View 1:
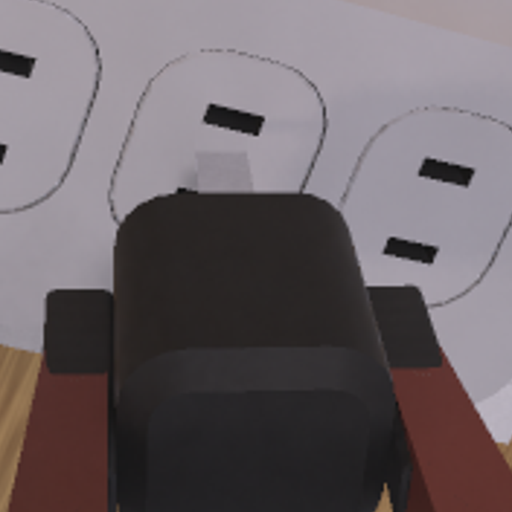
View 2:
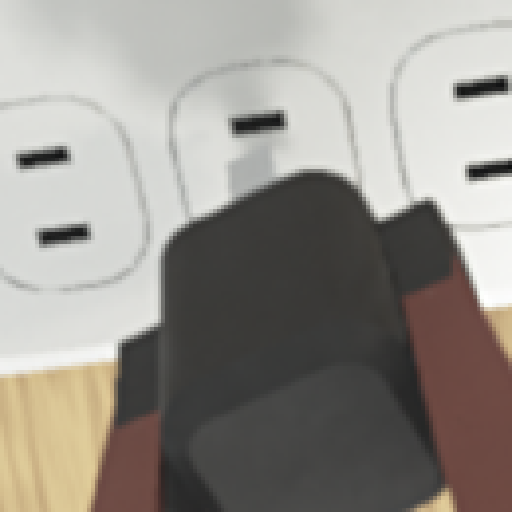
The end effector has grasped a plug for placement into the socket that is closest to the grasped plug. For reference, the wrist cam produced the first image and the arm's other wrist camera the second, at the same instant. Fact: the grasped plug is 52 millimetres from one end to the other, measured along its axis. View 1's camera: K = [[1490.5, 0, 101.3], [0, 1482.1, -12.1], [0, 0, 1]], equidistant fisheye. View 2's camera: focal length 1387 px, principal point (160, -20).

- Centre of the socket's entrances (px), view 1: (217, 161)
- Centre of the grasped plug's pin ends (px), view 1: (218, 201)
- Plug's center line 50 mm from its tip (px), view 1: (254, 455)
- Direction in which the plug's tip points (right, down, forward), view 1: [0.00, -0.36, 0.93]
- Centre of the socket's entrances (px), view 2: (266, 163)
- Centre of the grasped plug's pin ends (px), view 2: (272, 193)
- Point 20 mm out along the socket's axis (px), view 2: (268, 242)
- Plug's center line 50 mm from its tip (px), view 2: (311, 448)
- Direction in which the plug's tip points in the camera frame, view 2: [0.00, -0.36, 0.93]
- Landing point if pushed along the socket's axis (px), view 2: (271, 158)
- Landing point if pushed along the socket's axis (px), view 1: (209, 164)
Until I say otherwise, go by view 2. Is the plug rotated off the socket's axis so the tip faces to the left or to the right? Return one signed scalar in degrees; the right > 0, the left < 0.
-3
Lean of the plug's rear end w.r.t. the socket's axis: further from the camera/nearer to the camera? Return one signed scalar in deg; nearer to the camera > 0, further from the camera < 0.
0
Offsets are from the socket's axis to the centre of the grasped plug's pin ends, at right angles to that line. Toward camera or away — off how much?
1 mm toward the camera.
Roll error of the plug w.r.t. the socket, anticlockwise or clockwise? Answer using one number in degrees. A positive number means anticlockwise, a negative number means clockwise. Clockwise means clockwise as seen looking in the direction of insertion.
17
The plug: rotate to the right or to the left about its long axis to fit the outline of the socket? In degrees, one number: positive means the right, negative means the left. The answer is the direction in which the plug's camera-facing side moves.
17
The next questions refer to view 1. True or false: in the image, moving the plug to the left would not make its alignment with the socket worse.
False
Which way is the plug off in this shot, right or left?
It's off to the left.
